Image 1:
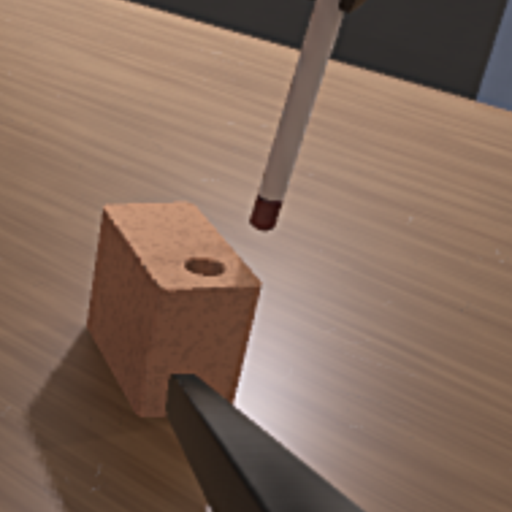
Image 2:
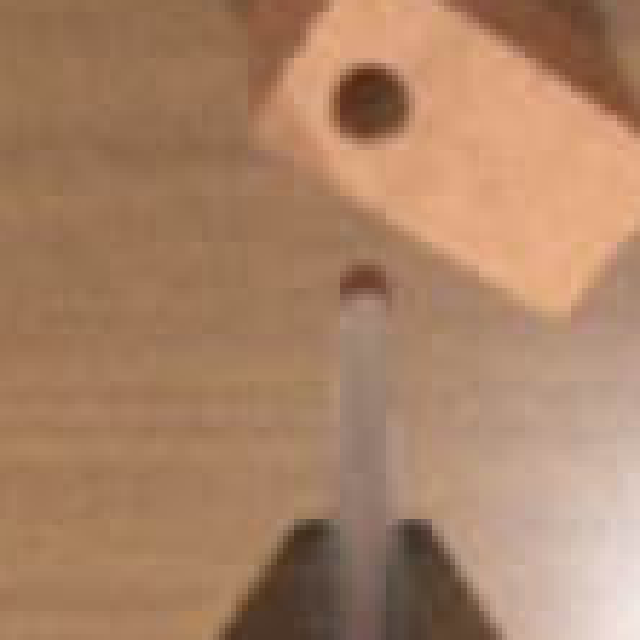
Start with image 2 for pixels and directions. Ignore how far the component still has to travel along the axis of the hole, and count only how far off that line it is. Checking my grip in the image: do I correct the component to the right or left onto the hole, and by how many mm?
Right, 6 mm

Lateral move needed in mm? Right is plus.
6 mm

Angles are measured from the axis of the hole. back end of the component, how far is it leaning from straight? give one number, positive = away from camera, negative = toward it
-3°

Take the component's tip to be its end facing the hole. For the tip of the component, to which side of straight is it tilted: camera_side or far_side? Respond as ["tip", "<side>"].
["tip", "far_side"]

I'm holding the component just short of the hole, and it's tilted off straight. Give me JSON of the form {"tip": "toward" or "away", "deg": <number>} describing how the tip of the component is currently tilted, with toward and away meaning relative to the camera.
{"tip": "away", "deg": 3}

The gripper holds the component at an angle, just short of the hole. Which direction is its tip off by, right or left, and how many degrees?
Right, 5 degrees

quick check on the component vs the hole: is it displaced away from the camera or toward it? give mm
away from the camera, 25 mm

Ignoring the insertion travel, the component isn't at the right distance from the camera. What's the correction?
Bring it closer to the camera.
